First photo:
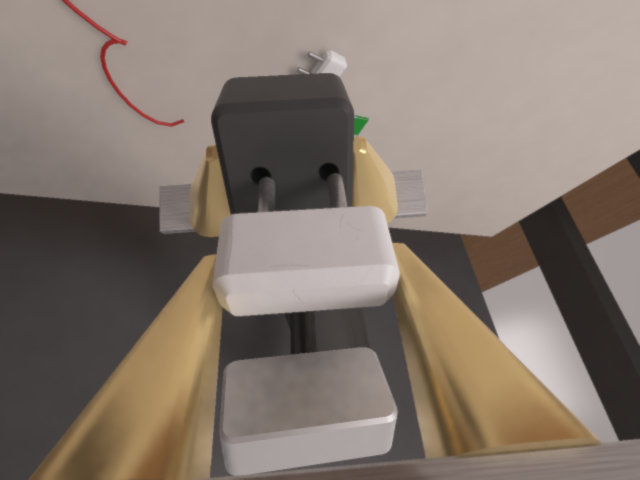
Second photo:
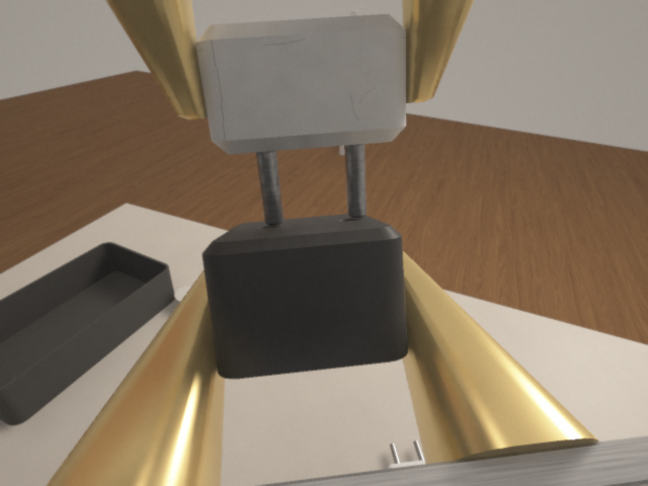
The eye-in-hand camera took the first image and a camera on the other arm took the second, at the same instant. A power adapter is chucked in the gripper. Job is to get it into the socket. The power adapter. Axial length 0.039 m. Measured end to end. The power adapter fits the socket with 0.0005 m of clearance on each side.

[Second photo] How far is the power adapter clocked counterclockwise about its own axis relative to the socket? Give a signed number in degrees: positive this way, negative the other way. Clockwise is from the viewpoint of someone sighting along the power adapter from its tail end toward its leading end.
0
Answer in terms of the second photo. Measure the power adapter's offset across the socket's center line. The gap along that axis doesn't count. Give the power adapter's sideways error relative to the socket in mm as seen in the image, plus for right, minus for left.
+2 mm
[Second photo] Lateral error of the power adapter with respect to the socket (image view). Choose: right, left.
Right
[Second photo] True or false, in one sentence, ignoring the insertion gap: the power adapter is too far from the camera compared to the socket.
False, it is not too far from the camera.
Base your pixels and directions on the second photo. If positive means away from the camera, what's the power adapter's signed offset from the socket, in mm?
-1 mm
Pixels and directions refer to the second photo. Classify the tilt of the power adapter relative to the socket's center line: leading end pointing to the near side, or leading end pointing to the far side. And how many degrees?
far side, 11°
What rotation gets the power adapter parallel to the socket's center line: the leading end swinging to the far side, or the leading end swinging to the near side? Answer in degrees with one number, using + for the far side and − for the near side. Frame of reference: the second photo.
-11
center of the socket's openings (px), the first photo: [294, 174]
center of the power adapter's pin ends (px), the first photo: [300, 180]
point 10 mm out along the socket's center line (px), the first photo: [295, 193]
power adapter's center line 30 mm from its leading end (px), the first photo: [306, 265]
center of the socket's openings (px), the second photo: [309, 223]
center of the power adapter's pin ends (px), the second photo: [316, 219]
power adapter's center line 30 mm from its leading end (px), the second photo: [304, 76]
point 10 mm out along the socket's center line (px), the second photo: [305, 179]
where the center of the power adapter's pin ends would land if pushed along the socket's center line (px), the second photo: [316, 223]
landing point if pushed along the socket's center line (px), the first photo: [300, 179]
